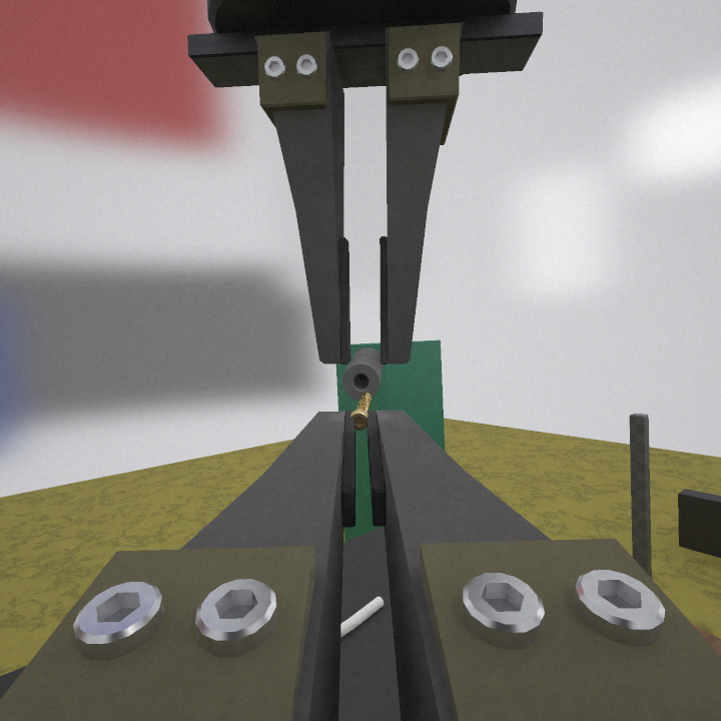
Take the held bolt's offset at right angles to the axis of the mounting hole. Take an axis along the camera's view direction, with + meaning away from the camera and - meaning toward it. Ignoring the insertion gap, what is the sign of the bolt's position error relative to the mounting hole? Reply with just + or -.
+
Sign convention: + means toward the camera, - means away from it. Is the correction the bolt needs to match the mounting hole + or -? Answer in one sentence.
The correction is +.
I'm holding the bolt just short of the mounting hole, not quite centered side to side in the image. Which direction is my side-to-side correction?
Leftward.
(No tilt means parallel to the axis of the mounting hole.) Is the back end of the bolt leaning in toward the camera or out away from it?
away
